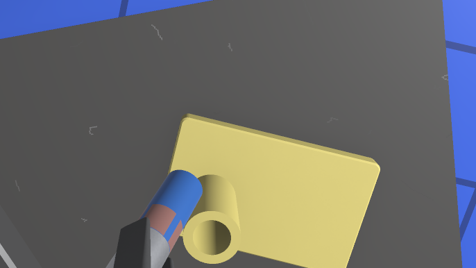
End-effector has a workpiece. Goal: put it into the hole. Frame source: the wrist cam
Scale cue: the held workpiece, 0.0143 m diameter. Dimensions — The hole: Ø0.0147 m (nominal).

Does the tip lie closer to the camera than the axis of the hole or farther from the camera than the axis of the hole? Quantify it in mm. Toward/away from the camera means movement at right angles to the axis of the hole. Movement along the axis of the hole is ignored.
23 mm closer
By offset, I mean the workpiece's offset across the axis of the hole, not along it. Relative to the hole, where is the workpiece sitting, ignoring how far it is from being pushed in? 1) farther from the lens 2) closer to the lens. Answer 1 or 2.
2
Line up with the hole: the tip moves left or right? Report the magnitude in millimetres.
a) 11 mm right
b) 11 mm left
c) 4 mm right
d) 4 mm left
a
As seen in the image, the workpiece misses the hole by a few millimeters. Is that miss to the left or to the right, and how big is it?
To the left, 11 mm
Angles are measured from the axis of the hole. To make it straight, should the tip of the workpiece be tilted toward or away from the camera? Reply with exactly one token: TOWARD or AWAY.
AWAY
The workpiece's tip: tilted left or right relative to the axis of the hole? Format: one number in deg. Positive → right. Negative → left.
+18.9
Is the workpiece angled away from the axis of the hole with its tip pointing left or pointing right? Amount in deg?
18.9° right
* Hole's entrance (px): [211, 237]
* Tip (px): [184, 185]
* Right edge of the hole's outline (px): [231, 238]
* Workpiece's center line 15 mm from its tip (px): [168, 211]
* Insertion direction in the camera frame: [0.08, -0.21, 0.97]
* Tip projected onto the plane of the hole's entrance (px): [185, 180]
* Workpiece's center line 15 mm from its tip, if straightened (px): [182, 203]
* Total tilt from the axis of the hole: 24.8°
